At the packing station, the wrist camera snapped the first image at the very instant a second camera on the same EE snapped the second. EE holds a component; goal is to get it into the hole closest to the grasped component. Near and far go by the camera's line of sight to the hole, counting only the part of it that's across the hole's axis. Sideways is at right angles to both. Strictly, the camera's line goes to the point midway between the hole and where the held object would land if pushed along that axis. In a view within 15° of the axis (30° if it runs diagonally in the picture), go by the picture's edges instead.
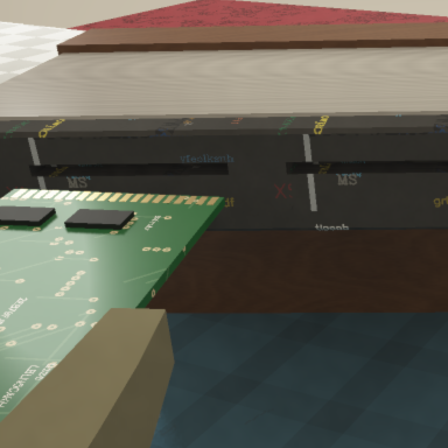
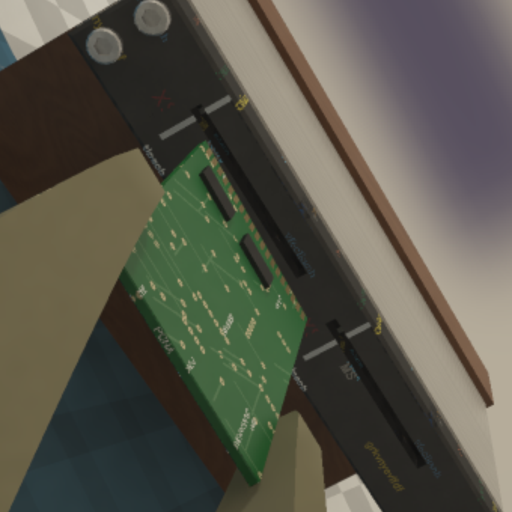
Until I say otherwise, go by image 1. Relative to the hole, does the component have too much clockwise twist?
Yes.
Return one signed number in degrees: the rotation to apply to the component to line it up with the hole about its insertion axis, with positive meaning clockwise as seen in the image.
-2
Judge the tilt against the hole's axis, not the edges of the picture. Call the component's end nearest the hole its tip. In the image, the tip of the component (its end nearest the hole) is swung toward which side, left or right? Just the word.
right
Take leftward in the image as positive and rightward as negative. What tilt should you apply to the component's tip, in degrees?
2°
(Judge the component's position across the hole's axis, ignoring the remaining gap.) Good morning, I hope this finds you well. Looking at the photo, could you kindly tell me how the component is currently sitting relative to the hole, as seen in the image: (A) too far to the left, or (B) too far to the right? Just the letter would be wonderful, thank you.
B
